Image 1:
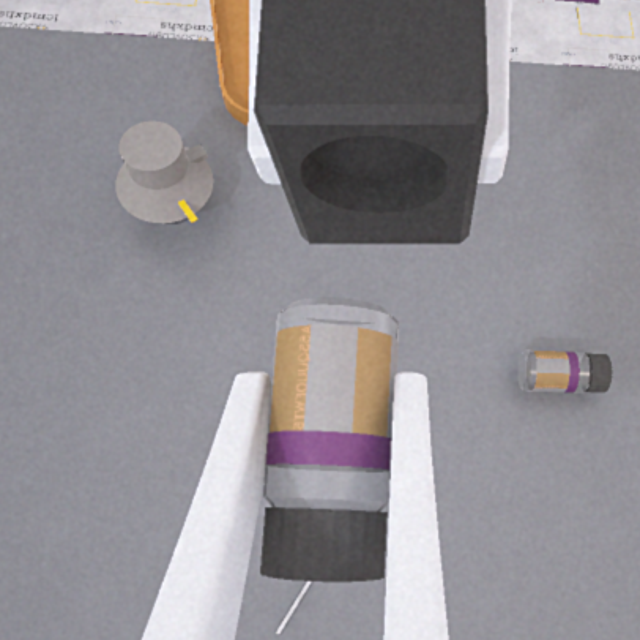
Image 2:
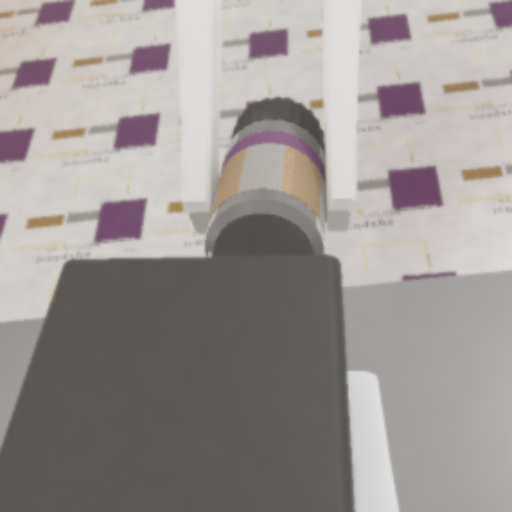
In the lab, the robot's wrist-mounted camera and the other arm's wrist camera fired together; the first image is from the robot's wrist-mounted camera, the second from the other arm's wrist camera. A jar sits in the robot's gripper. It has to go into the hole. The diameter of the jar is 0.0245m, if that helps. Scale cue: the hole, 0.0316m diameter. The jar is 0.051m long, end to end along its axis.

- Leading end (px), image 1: [339, 312]
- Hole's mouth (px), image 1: [375, 178]
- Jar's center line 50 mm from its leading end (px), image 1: [323, 568]
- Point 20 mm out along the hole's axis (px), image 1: [373, 267]
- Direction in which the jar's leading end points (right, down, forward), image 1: [0.04, -0.98, 0.20]
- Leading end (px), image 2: [263, 257]
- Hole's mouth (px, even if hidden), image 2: [218, 348]
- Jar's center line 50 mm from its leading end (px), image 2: [278, 144]
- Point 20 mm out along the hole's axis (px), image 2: [225, 276]
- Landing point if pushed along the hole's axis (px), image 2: [258, 357]
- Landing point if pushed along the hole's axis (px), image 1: [343, 184]

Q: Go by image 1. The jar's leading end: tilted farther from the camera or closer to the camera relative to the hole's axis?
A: Closer

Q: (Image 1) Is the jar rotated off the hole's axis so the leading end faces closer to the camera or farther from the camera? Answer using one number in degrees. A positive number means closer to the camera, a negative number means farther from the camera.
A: 3

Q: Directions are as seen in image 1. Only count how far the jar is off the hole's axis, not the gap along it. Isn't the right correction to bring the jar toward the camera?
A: Yes

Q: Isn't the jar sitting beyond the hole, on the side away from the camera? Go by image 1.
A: Yes
